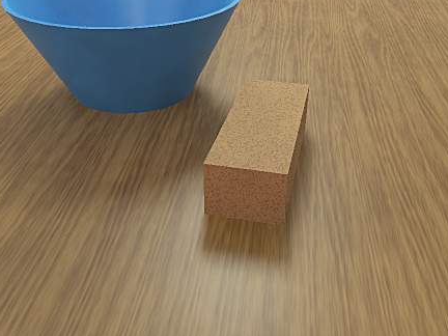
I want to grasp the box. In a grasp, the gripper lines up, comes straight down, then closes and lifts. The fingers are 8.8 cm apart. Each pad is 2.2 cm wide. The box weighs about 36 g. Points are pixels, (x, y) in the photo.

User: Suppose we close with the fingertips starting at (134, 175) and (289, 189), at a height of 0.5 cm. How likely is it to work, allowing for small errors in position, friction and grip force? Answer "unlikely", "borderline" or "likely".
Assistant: borderline
